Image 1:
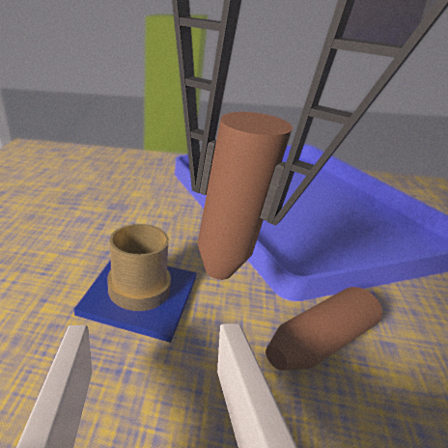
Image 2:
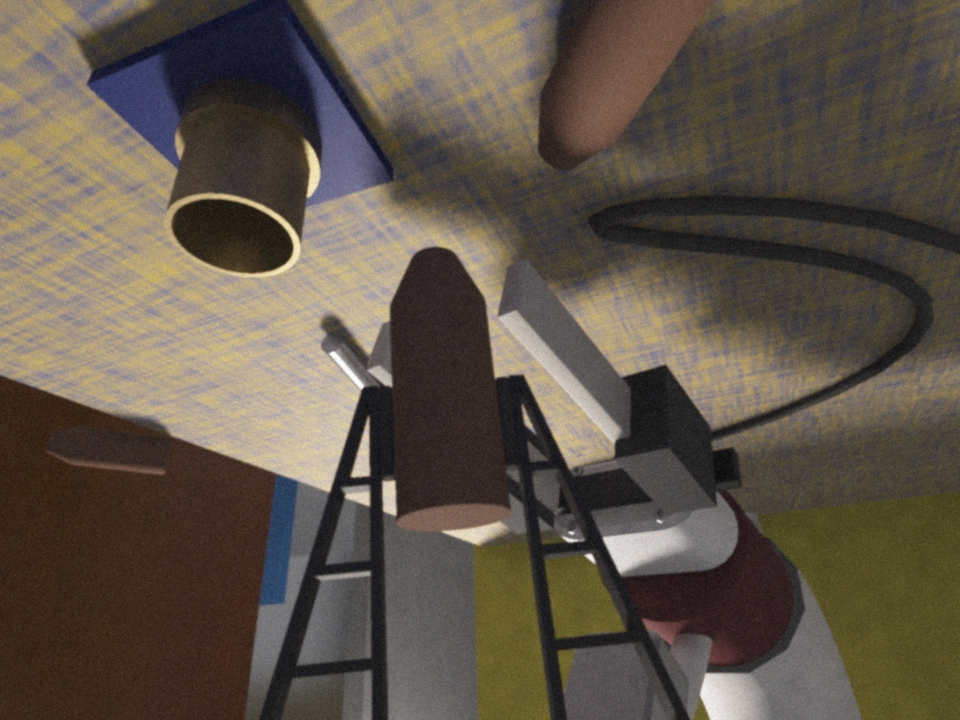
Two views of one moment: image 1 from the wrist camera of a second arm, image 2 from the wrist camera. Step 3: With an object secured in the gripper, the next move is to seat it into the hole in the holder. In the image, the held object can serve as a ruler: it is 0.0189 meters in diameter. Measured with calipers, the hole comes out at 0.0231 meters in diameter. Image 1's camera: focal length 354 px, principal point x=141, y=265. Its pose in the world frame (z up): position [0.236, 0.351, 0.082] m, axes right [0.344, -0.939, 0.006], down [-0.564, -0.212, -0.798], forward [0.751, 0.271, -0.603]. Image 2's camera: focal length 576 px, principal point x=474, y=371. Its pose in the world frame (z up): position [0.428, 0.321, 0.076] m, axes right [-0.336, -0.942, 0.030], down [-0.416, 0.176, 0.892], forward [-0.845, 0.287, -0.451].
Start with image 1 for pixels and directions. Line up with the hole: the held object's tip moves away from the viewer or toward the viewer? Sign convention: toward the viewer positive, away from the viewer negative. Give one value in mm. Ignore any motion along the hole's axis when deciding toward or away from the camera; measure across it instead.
-24.3
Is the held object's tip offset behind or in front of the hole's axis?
in front
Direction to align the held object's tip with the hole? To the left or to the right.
left
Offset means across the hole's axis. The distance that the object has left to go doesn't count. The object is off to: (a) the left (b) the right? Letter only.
b
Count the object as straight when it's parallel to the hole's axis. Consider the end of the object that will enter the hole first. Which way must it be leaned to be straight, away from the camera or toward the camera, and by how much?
Toward the camera, 2°
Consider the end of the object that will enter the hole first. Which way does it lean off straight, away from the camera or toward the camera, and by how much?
Away from the camera, 2°
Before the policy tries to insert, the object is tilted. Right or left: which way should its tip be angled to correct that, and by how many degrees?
Right, 3 degrees
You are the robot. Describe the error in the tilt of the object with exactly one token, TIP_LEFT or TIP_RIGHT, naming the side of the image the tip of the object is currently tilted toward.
TIP_LEFT
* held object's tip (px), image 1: x=218, y=270
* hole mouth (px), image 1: x=139, y=238
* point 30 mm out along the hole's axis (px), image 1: x=139, y=172
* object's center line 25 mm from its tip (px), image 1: x=233, y=210
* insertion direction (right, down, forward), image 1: [-0.01, 0.80, 0.60]
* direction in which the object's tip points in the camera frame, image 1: [-0.05, 0.77, 0.64]
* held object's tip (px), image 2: x=434, y=261
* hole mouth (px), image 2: x=234, y=239
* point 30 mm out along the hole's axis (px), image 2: x=207, y=372
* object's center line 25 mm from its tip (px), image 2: x=442, y=371
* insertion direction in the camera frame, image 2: [-0.03, -0.89, 0.45]
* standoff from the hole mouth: 4.5 mm
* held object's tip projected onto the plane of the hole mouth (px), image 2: x=434, y=244
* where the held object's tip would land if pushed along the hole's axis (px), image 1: x=217, y=280
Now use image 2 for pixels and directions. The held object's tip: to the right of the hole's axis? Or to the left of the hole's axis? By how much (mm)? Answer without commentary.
39.5 mm right
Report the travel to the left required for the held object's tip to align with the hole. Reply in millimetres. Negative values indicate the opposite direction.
39.5
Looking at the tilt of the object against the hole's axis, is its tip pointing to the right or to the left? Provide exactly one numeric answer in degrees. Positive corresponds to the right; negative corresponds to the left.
-4
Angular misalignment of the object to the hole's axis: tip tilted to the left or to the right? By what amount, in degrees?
4° left
